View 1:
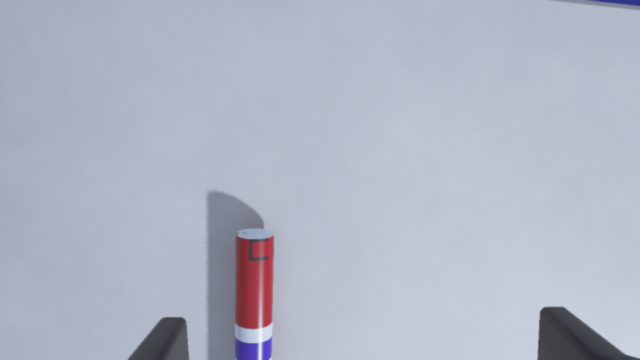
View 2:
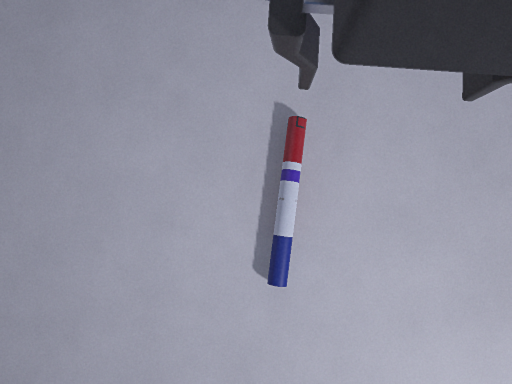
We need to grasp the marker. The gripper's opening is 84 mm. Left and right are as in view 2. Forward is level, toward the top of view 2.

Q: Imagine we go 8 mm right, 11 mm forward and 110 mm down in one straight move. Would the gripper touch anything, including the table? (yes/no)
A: yes
